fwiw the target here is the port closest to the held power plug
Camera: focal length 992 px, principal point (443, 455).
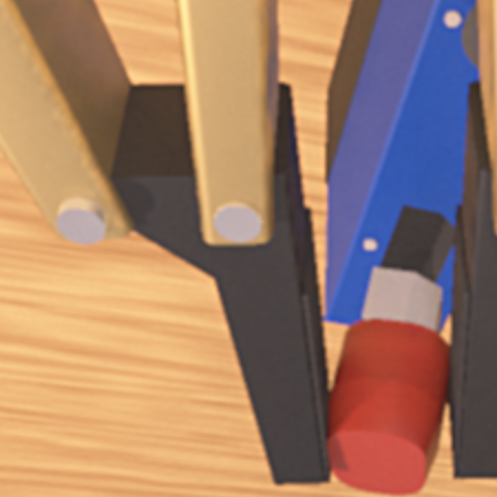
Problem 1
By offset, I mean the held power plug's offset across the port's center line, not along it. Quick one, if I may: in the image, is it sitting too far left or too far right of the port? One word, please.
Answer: left
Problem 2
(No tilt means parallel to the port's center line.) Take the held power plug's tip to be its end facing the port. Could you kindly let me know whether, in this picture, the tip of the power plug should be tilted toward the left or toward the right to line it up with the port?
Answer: The tip should be tilted toward the left.
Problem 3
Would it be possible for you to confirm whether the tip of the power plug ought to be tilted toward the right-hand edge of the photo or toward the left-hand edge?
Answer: It ought to be tilted toward the left-hand edge.
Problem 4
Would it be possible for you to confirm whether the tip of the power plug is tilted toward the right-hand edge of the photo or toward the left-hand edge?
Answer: It is tilted toward the right-hand edge.
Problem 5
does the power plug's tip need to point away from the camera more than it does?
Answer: yes
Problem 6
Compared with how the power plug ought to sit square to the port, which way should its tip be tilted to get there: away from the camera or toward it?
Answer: Away from the camera
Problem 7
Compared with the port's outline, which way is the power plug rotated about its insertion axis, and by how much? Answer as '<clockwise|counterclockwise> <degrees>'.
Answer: counterclockwise 17.2
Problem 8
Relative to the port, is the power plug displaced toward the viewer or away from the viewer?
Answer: Toward the viewer
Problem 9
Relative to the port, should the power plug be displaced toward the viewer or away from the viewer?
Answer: Away from the viewer
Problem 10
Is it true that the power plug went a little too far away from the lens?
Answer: No
